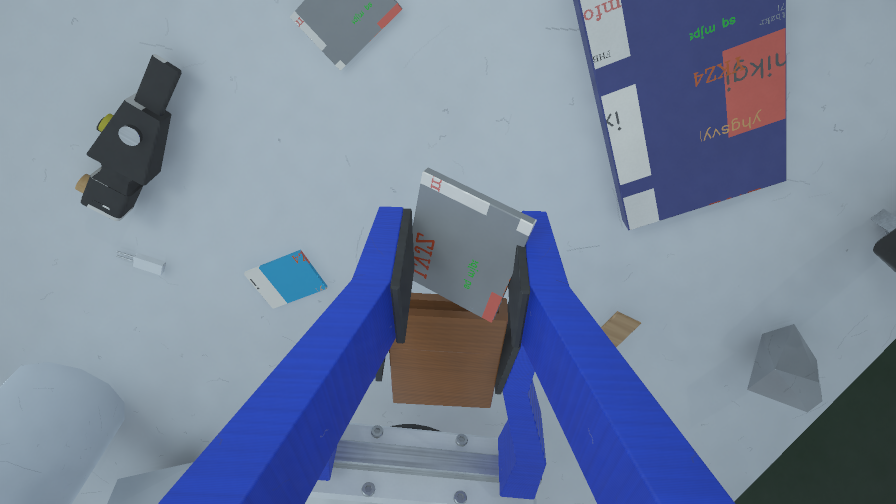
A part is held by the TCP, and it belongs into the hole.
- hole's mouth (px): (447, 305)
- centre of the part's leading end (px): (448, 296)
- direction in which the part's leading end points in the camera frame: [-0.19, 0.66, 0.72]
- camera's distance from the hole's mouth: 12.1 cm
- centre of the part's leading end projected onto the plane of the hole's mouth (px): (448, 304)
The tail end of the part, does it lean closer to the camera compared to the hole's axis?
yes
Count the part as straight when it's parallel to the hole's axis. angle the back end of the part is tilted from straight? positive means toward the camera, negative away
+3°
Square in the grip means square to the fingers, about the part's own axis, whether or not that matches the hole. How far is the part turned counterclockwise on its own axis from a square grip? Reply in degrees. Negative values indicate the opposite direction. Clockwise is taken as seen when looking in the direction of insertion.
-25
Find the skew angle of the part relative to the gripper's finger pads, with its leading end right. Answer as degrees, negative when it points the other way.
-10
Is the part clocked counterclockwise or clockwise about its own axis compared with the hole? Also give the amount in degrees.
clockwise, 25°
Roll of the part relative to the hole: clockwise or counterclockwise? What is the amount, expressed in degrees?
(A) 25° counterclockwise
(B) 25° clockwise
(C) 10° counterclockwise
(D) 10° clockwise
B
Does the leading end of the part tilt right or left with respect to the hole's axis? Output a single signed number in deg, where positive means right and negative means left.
-8
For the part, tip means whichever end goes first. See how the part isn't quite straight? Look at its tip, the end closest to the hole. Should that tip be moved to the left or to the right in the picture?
Right
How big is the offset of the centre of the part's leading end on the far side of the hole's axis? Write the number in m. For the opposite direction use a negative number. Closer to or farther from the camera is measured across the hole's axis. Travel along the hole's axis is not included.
0.0004
